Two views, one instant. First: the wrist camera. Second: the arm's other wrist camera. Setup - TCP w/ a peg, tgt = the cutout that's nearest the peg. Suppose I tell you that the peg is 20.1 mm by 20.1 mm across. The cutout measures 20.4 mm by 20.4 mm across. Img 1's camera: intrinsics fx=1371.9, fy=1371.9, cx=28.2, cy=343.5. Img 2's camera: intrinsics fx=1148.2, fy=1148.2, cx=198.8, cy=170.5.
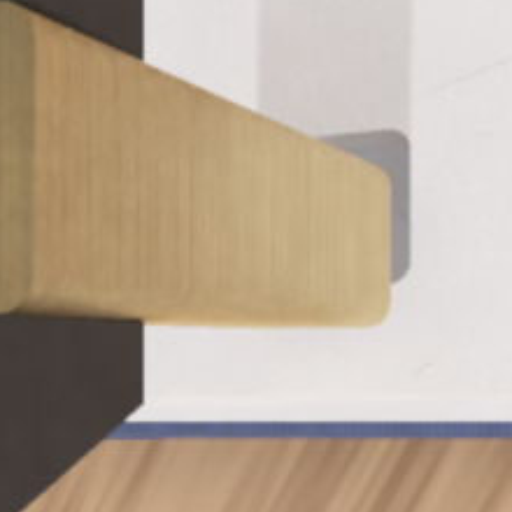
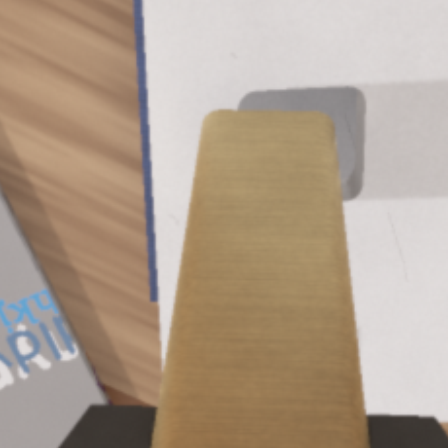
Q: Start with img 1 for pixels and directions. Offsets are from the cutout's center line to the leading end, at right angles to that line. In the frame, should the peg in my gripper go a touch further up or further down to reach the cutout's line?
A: up

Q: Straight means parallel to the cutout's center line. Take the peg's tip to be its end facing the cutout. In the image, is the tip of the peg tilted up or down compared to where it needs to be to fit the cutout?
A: up

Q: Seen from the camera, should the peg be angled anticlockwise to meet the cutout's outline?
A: Yes
